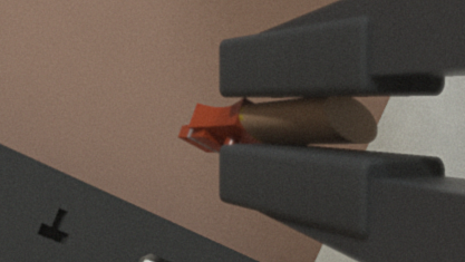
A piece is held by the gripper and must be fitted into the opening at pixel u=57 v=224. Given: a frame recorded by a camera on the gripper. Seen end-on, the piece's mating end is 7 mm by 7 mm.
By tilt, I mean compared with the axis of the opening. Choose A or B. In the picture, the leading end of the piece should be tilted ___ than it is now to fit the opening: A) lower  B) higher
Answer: B
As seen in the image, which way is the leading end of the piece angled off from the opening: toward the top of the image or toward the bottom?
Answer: bottom
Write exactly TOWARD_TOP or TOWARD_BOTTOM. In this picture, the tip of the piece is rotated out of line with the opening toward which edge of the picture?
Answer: TOWARD_BOTTOM
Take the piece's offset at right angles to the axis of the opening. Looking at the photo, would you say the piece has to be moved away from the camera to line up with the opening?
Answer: No
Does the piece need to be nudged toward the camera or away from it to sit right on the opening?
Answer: Toward it
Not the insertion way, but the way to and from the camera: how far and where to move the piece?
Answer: 12.5 mm closer to the camera
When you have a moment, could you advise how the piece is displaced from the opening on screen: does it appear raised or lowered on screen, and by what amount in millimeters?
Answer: Raised, 25.4 mm
